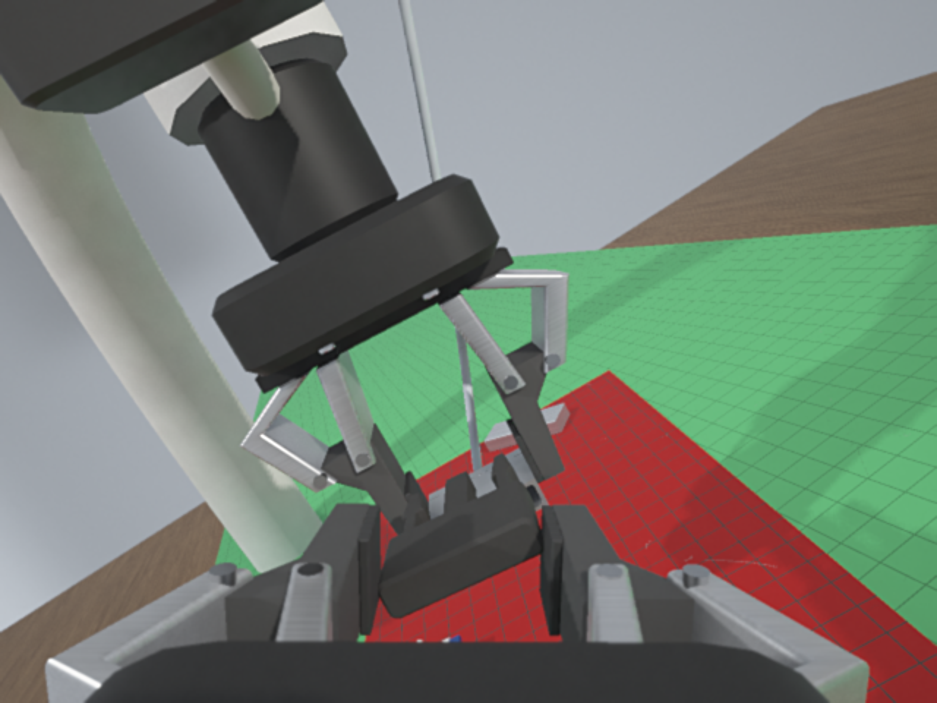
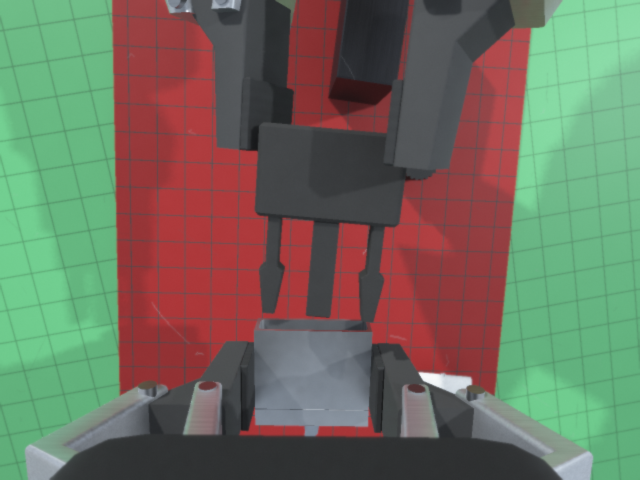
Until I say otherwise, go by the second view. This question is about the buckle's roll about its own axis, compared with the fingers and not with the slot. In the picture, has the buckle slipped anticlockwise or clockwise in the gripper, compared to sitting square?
anticlockwise
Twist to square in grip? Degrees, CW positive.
+27°
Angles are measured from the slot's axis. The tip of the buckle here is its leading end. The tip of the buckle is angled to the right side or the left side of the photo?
It is angled to the left side.
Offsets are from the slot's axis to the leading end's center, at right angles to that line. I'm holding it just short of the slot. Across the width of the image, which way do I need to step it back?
To the left.
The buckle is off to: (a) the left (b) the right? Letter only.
b
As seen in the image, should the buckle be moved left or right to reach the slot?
Left
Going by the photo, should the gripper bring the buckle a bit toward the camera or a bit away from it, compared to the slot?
A bit away from the camera, 18.6 mm.
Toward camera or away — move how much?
18.6 mm away from the camera.
